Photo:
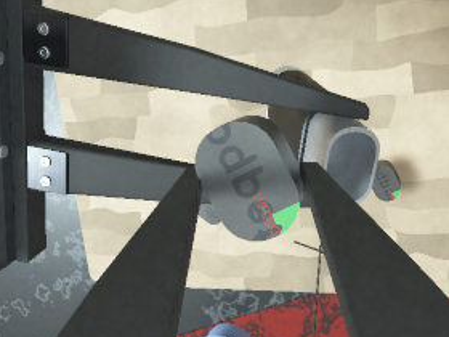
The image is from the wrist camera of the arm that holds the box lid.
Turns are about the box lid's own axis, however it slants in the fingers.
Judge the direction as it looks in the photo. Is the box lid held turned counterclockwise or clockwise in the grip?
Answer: counterclockwise
